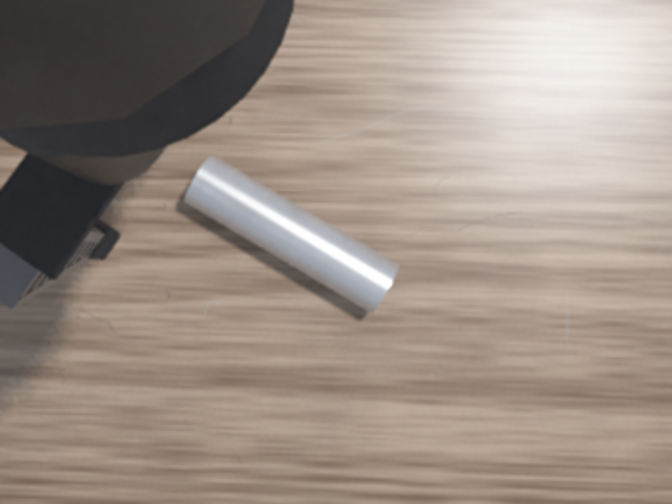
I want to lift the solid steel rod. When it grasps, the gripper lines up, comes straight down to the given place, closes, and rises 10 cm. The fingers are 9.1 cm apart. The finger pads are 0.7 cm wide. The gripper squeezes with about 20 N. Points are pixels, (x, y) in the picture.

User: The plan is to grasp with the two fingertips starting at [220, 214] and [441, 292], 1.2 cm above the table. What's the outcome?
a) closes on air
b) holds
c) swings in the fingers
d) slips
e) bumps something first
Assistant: e
